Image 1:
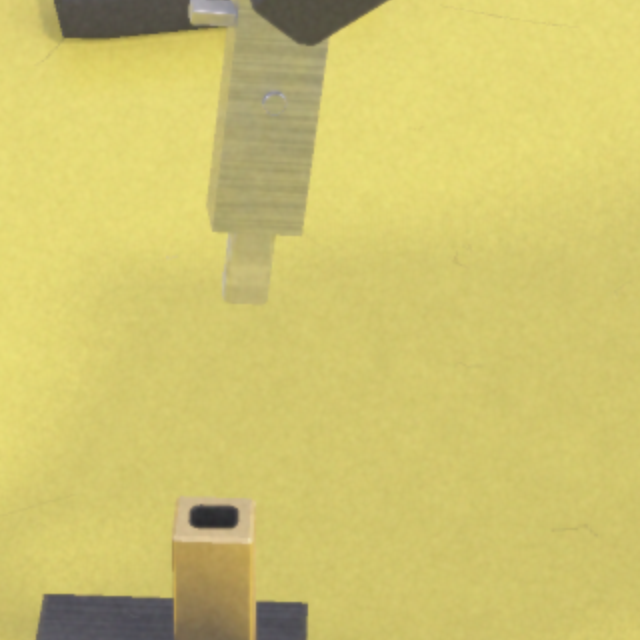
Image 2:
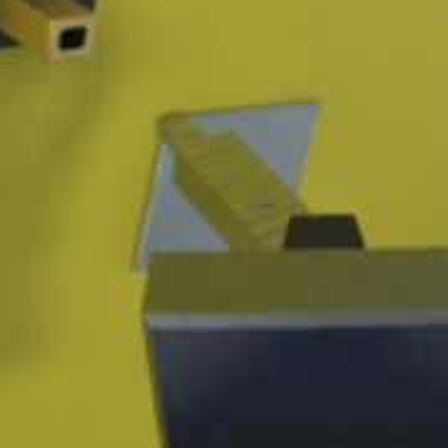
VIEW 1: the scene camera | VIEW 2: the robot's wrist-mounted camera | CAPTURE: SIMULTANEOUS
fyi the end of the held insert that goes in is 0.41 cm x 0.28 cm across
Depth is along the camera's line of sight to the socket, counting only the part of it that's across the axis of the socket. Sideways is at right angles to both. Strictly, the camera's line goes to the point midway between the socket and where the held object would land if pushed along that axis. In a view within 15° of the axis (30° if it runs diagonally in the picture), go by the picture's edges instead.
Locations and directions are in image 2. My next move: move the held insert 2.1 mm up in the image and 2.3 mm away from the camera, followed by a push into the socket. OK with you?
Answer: No. Swing the held insert's rear end 10.2 degrees up in the image, pivoting on its leading end. Twist it 9.1 degrees clockwise, as seen from its rear end. Then make that move, and guide it straight in.

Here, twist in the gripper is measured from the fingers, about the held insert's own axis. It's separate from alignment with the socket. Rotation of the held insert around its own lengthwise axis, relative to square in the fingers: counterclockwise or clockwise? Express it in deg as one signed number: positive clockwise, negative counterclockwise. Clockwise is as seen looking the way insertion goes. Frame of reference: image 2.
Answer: 5.3
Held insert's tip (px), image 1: [244, 297]
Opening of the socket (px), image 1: [213, 516]
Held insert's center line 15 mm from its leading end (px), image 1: [262, 148]
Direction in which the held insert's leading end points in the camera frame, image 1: [-0.10, 0.87, 0.48]
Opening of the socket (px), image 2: [72, 38]
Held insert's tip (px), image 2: [168, 120]
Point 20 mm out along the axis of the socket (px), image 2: [158, 94]
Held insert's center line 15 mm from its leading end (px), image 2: [233, 190]
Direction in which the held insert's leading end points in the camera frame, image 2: [-0.60, -0.55, 0.58]
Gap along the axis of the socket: 26.2 mm
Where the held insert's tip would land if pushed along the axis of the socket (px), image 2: [54, 44]
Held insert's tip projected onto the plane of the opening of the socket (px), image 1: [245, 514]

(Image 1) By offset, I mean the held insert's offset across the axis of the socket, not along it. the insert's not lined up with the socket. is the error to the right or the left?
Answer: to the right

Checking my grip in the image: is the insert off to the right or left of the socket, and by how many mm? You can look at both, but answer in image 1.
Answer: Right, 3.1 mm
